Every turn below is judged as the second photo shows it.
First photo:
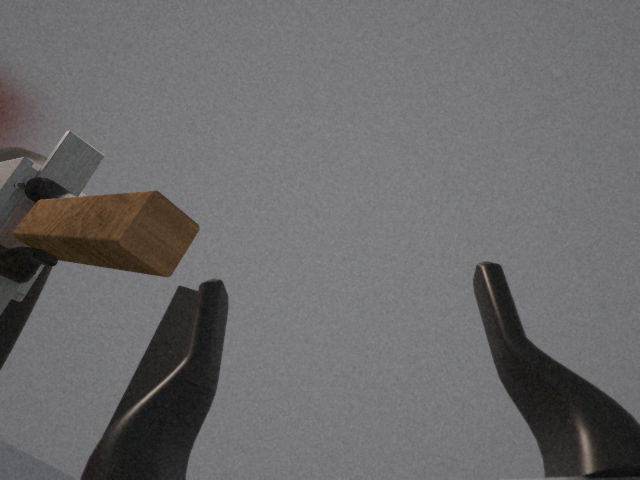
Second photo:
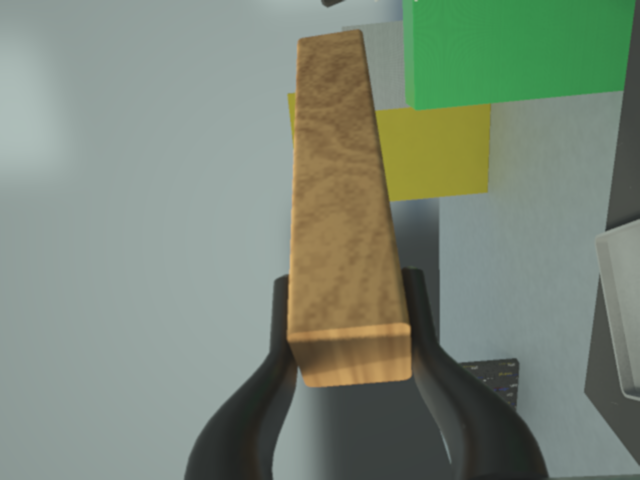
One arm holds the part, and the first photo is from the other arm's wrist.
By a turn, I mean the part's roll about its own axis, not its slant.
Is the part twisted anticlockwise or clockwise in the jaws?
anticlockwise
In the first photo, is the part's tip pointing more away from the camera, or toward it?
toward
